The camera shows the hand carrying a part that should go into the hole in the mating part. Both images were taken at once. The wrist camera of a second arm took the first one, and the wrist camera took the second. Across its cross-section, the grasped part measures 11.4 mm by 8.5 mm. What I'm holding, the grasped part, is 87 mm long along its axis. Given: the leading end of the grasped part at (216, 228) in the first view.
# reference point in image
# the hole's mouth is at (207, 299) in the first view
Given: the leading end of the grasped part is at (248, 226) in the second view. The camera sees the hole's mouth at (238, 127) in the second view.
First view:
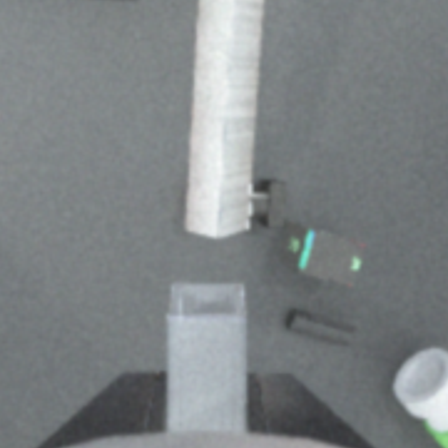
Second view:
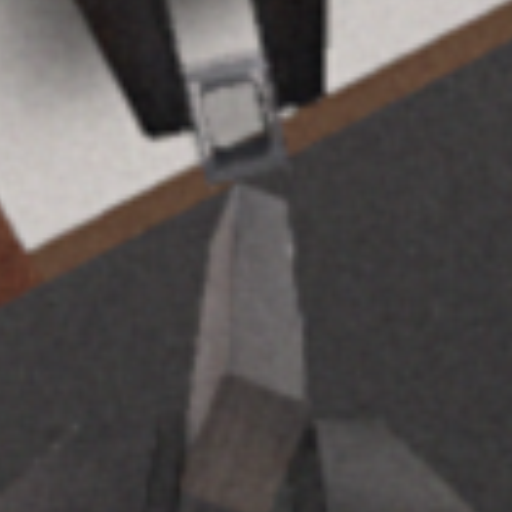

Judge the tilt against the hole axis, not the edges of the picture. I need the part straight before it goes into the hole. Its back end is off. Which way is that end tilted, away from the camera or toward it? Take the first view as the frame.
Away from the camera.
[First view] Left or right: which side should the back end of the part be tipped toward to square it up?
Left
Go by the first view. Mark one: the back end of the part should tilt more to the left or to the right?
left
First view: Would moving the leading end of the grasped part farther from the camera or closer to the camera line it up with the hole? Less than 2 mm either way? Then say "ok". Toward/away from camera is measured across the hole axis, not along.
closer
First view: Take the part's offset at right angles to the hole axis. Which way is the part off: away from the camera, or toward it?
away
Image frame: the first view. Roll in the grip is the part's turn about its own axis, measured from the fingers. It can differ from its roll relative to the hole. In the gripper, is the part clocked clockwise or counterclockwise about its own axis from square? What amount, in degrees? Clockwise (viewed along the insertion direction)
20.5° clockwise
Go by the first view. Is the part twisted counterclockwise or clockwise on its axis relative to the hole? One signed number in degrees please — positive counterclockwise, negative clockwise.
-34.3
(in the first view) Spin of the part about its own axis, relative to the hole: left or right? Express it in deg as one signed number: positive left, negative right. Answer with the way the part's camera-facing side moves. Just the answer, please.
34.3
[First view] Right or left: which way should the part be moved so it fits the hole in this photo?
left
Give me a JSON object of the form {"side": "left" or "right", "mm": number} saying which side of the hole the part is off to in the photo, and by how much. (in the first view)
{"side": "right", "mm": 1.7}
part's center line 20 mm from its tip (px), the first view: (222, 129)
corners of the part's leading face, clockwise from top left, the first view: (182, 229), (214, 220), (249, 227), (218, 237)
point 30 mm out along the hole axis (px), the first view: (208, 137)
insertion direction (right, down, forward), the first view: [0.00, 0.98, 0.17]
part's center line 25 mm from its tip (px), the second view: (247, 267)
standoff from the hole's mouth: 0.0091 m
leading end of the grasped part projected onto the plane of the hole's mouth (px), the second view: (246, 216)
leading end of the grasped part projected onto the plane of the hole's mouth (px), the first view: (216, 271)
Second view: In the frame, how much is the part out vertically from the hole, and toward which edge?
14.2 mm, toward the bottom edge
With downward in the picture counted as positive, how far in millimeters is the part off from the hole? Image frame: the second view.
+14.2 mm
